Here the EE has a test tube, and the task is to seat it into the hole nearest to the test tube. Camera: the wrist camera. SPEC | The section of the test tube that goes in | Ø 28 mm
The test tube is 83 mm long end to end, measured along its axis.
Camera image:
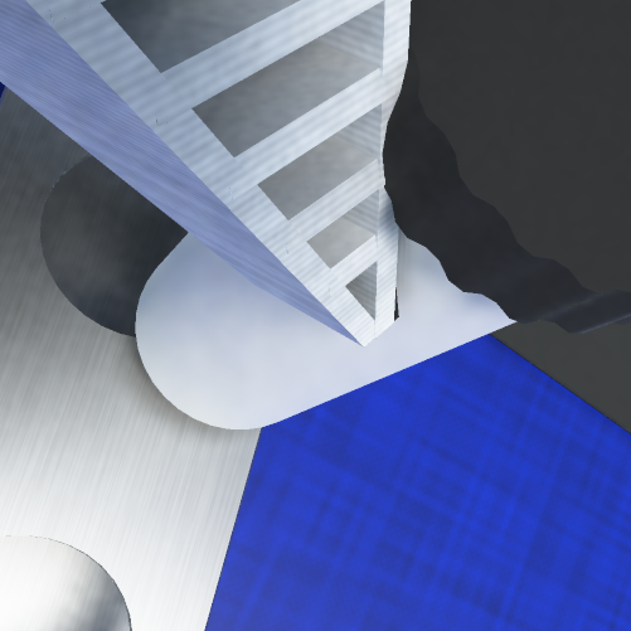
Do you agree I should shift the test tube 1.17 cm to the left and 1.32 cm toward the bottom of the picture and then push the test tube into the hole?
No. That move goes the wrong way. Tilt the test tube's top 2.1° to the left, pivoting on its lower end. Shift the test tube 1.17 cm to the left and 1.32 cm toward the top of the picture. Then slide it straight in.

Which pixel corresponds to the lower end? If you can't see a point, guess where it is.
[235, 334]

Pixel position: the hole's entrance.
[151, 240]

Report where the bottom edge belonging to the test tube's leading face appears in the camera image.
[231, 420]

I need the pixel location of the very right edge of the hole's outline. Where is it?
[250, 256]

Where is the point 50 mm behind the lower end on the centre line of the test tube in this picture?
[398, 220]

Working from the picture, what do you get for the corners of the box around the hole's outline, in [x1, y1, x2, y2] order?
[40, 144, 250, 339]

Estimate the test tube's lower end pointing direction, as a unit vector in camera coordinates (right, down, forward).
[-0.55, 0.21, 0.81]

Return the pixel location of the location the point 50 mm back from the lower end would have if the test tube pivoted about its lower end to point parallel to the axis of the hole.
[381, 232]

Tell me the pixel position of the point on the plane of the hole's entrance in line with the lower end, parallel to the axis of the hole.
[227, 339]
